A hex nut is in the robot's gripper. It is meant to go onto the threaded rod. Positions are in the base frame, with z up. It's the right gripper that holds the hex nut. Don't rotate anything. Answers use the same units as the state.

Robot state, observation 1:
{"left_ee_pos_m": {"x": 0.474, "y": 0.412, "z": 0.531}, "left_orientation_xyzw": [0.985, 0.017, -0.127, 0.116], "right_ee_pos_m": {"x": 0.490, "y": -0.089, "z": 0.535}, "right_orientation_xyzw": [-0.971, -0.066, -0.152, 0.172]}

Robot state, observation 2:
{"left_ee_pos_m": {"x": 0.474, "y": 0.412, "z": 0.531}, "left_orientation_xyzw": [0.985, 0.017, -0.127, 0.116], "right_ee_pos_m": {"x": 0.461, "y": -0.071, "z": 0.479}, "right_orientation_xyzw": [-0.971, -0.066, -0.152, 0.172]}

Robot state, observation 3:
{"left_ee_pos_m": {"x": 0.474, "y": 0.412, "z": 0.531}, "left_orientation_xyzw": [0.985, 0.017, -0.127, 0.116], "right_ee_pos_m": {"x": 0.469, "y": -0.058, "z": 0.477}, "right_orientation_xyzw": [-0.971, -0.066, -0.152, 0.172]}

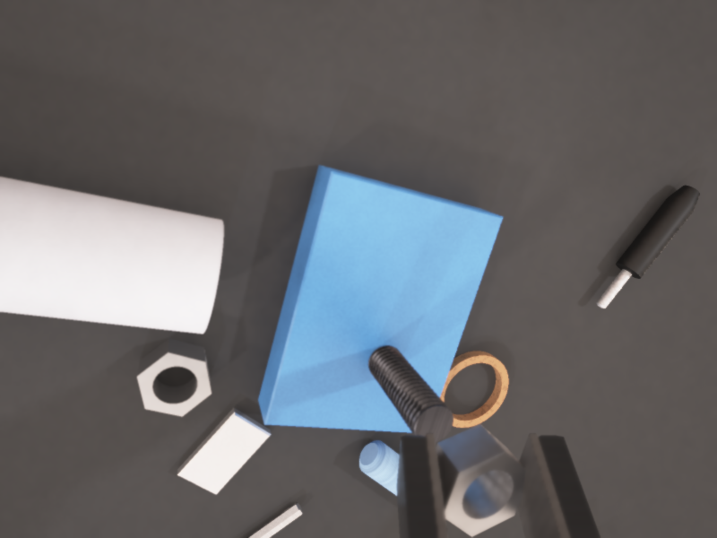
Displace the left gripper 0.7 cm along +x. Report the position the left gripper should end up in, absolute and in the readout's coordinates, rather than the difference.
{"x": 0.481, "y": 0.412, "z": 0.531}

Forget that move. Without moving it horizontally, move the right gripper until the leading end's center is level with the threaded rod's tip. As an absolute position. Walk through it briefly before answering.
Now at {"x": 0.469, "y": -0.058, "z": 0.477}
Move by {"x": 0.000, "y": 0.000, "z": -0.015}
x: 0.469 + 0.000 = 0.469
y: -0.058 + 0.000 = -0.058
z: 0.477 - 0.015 = 0.462
Final answer: {"x": 0.469, "y": -0.058, "z": 0.462}
